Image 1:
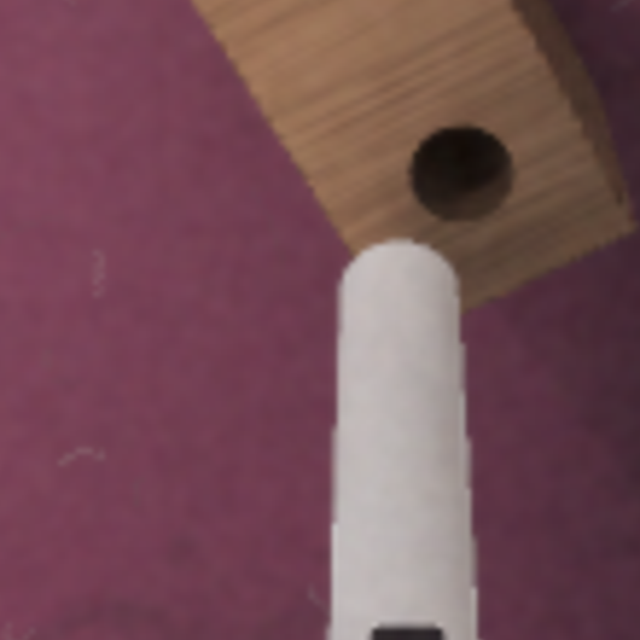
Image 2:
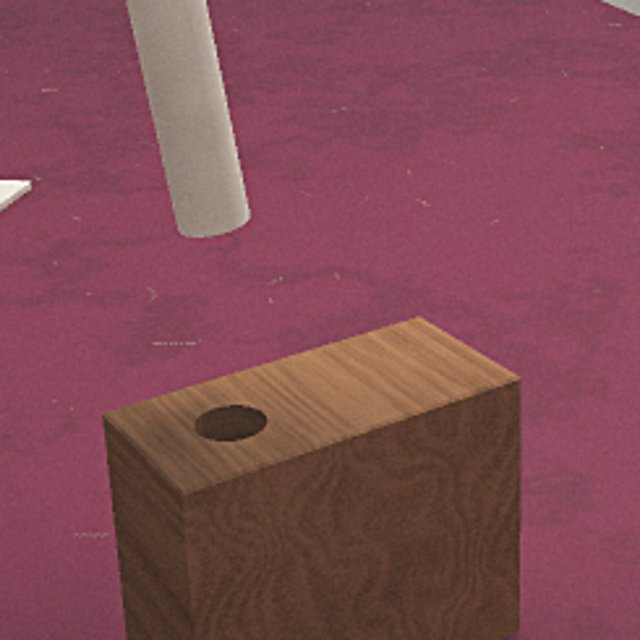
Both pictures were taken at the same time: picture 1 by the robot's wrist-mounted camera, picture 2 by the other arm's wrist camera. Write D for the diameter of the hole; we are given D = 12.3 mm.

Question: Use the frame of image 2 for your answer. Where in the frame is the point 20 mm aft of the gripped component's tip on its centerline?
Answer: x=189, y=106
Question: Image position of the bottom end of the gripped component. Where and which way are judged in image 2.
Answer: x=214, y=222
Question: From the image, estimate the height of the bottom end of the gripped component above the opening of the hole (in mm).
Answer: 33
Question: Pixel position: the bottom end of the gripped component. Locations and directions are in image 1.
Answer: x=399, y=292
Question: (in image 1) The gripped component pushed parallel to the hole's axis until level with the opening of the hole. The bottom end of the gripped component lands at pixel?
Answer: x=400, y=180
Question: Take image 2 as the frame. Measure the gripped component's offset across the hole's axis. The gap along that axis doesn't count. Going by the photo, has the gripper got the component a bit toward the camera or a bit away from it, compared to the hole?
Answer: A bit away from the camera, 7 mm.
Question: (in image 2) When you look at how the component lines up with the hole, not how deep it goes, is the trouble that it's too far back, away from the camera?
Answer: Yes
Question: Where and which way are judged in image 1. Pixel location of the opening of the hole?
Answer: x=461, y=174
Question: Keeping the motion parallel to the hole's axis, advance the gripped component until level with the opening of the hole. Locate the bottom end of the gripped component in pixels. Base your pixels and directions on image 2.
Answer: x=227, y=402
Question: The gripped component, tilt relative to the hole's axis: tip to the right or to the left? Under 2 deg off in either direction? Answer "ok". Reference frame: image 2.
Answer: right
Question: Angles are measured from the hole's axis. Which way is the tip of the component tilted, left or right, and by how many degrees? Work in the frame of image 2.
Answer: Right, 7 degrees
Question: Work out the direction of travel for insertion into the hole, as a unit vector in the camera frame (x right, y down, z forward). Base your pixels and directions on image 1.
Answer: [0.00, -0.62, 0.78]
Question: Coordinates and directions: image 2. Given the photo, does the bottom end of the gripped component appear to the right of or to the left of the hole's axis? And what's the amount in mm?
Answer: 0 mm
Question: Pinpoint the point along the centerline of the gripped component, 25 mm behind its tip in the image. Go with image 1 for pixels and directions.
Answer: x=401, y=432
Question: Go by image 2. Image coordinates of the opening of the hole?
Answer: x=230, y=422
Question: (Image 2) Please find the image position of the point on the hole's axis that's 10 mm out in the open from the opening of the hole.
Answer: x=226, y=369
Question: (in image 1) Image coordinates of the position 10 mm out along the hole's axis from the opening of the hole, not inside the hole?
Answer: x=463, y=204
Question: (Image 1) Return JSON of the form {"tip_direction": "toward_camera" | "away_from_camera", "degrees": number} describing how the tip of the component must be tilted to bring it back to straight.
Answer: {"tip_direction": "away_from_camera", "degrees": 7}
